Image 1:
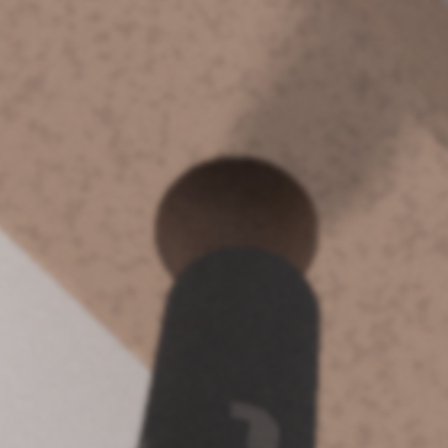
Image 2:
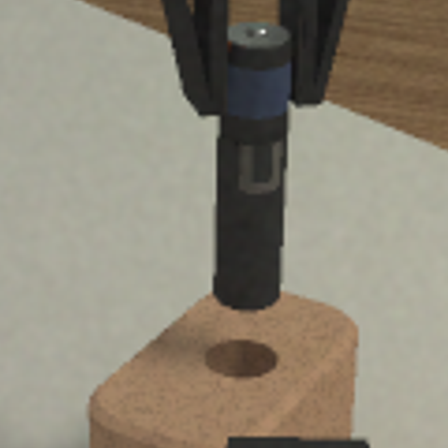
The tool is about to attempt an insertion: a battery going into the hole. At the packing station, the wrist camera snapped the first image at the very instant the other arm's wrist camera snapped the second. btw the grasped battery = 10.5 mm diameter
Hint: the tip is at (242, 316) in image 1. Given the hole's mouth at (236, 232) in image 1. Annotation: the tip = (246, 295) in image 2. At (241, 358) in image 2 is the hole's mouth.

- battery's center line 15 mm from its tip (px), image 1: (229, 432)
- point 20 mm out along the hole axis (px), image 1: (228, 369)
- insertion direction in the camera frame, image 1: [0.04, -0.26, 0.96]
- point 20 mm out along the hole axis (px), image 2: (243, 247)
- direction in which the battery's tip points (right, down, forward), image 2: [-0.04, 0.89, 0.46]
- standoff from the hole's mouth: 0.0111 m
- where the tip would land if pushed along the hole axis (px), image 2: (245, 355)
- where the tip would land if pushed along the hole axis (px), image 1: (246, 244)
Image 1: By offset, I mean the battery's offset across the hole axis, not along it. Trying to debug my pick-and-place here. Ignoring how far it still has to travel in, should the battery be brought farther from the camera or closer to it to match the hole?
Closer
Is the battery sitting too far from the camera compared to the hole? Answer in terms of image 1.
Yes
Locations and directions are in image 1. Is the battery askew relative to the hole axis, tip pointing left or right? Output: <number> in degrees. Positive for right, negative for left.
2
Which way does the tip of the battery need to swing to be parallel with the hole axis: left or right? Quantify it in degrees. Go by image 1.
left, 2°
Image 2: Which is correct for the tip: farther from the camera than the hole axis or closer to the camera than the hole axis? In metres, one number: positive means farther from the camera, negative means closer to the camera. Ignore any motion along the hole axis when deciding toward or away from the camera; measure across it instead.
0.0009
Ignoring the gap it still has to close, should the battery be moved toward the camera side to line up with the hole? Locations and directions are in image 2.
Yes
